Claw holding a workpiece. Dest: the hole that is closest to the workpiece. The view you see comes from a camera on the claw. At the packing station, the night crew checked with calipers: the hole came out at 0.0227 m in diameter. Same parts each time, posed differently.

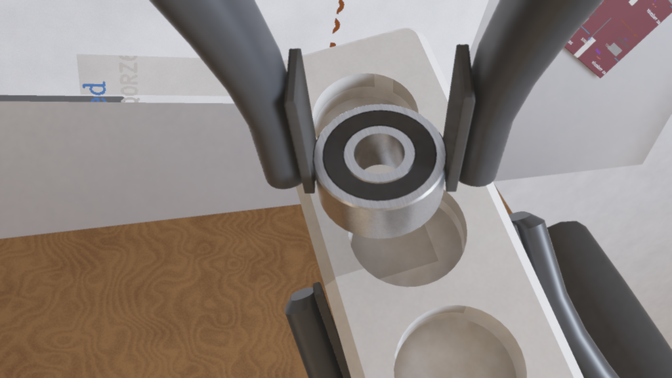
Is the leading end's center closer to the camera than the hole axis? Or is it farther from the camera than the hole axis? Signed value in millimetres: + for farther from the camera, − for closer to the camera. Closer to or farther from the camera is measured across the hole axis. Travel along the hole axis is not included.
+3.3
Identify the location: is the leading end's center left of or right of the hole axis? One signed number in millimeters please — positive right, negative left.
-5.3
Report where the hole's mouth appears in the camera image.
(407, 229)
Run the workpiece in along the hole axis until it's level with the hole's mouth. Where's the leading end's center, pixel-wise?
(380, 213)
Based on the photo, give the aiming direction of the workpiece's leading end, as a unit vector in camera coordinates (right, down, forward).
[0.06, 0.57, 0.82]

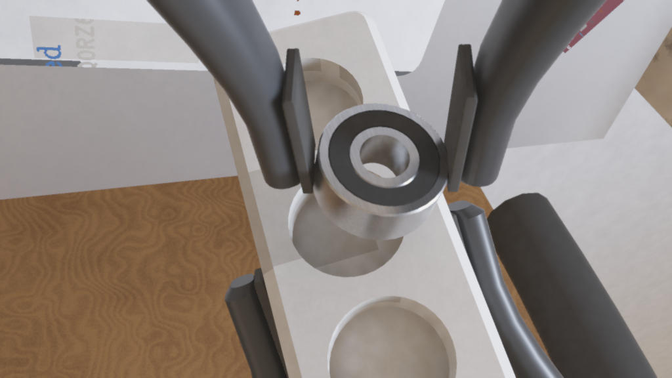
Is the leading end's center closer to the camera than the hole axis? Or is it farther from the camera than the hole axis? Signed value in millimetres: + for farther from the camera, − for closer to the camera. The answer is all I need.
+2.9
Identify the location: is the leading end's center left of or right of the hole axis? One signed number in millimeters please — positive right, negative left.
+4.9
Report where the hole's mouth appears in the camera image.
(347, 219)
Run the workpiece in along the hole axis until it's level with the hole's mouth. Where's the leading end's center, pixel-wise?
(372, 206)
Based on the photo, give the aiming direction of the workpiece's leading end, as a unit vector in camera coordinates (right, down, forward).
[-0.14, 0.50, 0.85]

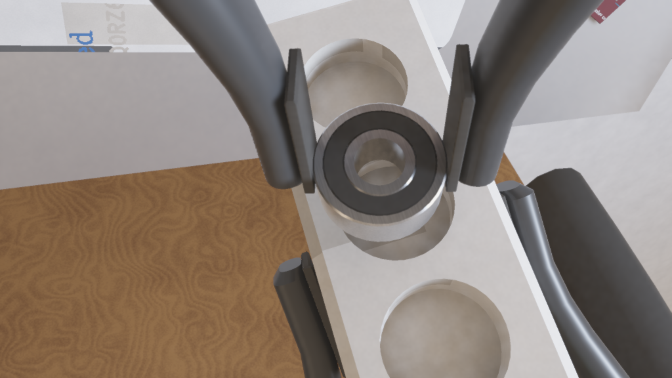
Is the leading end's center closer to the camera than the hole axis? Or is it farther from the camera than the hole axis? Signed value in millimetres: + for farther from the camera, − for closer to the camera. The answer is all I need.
+0.7
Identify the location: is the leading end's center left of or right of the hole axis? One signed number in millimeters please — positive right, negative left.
-2.9
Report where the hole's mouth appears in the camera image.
(395, 202)
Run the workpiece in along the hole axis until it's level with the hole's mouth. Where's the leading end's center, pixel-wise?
(380, 198)
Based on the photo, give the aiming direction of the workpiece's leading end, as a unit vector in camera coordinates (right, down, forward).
[0.06, 0.36, 0.93]
